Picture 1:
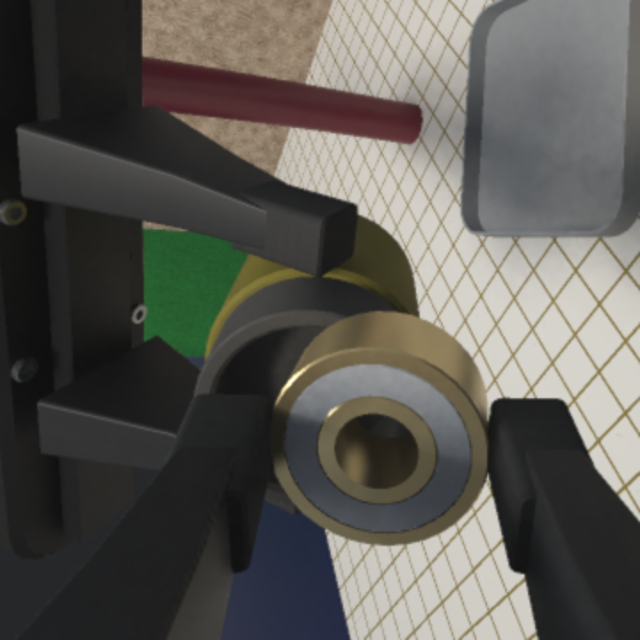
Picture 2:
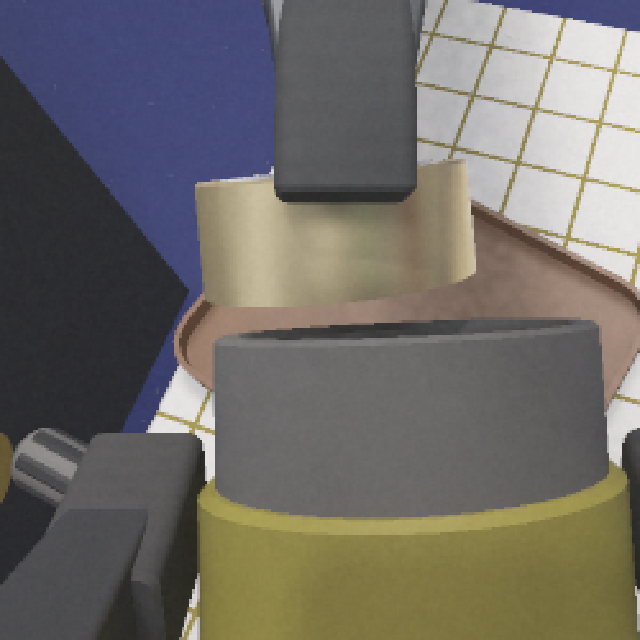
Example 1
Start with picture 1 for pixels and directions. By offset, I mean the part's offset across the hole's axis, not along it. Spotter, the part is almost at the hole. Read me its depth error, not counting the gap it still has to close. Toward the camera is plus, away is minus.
+6.1 mm
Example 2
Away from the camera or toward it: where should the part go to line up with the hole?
Away from it
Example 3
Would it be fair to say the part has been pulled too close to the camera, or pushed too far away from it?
pulled
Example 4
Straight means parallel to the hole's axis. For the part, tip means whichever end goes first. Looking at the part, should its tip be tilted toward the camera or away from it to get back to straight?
toward
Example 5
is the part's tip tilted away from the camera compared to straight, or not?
yes
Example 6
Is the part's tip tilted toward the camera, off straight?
No.
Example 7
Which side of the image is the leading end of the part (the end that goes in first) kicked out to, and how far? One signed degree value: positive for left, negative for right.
-9°
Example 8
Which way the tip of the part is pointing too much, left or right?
It points too much to the right.
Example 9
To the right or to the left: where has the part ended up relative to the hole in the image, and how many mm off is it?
To the right, 11.8 mm
